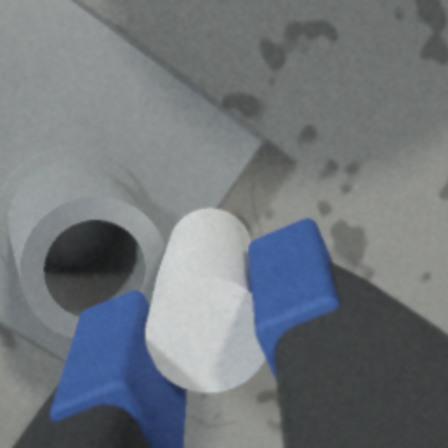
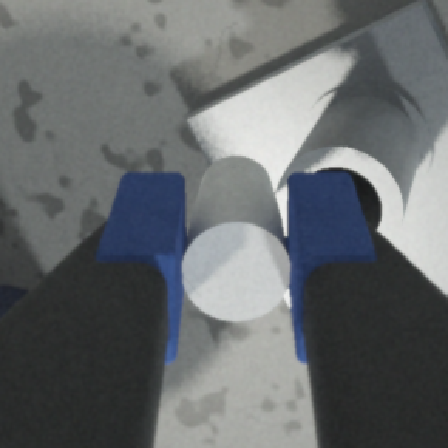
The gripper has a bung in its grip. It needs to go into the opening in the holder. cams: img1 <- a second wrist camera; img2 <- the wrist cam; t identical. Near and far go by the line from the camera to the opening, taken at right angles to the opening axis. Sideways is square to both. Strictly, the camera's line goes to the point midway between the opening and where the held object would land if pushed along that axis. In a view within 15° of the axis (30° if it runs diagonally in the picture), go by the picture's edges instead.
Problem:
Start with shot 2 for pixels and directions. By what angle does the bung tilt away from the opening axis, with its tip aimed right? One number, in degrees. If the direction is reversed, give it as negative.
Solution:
-13
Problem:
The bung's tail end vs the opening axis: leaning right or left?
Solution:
right
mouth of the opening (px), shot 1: (95, 270)
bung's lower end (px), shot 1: (210, 248)
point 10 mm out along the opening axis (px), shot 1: (105, 290)
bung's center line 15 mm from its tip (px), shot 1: (209, 290)
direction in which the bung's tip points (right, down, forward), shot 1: [0.00, -0.38, 0.92]
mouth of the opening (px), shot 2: (337, 209)
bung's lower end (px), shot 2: (236, 189)
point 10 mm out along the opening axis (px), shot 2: (326, 234)
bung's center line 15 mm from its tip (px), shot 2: (236, 229)
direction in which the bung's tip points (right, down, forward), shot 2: [0.00, -0.38, 0.92]
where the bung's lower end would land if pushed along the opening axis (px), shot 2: (243, 180)
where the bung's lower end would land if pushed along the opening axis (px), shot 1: (203, 240)
